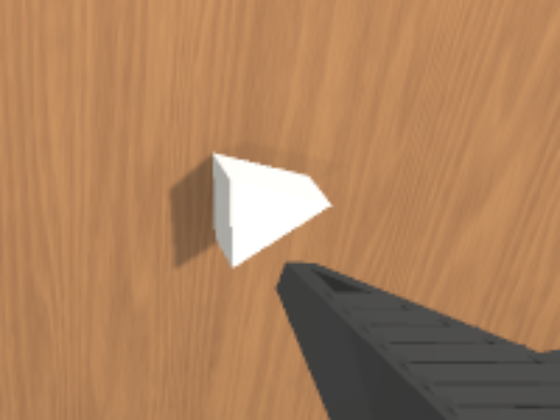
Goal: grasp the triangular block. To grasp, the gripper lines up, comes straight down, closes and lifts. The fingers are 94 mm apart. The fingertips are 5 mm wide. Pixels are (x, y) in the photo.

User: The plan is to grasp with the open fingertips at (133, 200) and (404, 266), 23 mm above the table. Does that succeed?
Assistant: No.
